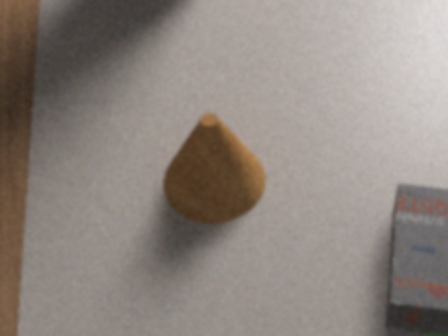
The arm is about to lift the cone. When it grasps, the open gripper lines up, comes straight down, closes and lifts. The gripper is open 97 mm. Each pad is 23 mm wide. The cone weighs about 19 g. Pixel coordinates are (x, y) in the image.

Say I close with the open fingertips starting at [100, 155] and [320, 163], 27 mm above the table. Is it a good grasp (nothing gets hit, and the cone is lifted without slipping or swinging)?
Yes
